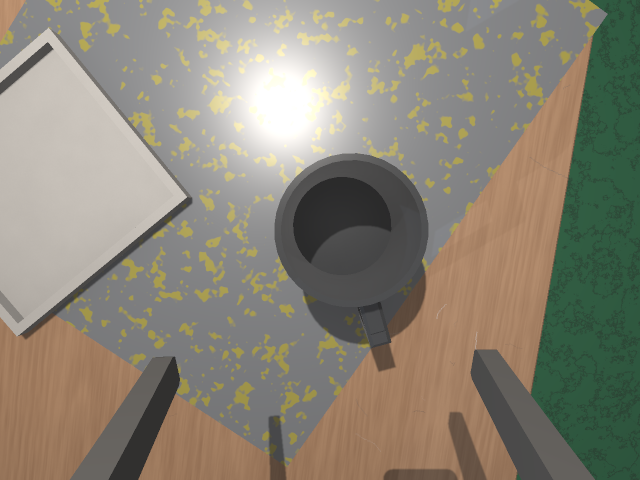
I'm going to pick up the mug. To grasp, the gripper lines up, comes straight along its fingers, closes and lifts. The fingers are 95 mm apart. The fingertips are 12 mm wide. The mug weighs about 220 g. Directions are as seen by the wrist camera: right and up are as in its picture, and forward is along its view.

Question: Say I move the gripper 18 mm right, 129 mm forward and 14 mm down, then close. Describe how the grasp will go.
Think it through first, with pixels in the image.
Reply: Open fingertips: (277, 324) and (421, 320)
Their height above the table: 37 mm
Way in: clear.
The fingers overlap it by 25 mm from their tips.
Width at the pads: 12 mm
Once gripped, the pads press on it head-on.
Weight: about 220 g
Center of mass: (347, 236)
The pads can hold that.
Answer: It's held firmly, and lifts cleanly.

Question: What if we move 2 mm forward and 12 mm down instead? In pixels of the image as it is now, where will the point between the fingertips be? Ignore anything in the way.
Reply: (324, 399)

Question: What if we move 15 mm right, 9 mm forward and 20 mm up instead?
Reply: (368, 297)

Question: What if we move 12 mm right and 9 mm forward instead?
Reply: (359, 356)

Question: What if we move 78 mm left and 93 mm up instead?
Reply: (81, 77)

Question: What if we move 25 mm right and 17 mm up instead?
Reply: (402, 312)

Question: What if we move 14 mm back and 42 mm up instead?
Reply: (325, 233)

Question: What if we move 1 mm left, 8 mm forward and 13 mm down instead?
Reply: (322, 394)
